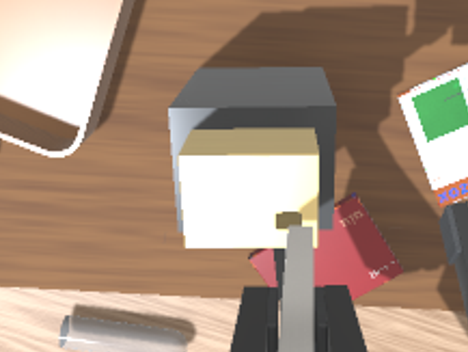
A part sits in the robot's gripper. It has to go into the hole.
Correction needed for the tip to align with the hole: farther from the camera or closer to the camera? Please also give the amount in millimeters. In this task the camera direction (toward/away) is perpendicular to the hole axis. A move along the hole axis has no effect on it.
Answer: closer, 0.3 mm
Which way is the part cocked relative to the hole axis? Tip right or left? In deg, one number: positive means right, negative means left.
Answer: 2
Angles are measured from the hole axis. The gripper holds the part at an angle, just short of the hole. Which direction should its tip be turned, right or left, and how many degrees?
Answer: Left, 2 degrees
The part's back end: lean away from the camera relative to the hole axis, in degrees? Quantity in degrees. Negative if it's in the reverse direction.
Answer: 1
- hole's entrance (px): (288, 221)
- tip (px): (300, 232)
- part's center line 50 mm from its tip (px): (297, 310)
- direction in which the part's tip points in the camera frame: [0.06, -0.43, 0.90]
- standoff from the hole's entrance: 10.0 mm
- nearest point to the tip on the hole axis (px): (288, 232)
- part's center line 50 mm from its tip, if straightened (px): (305, 308)
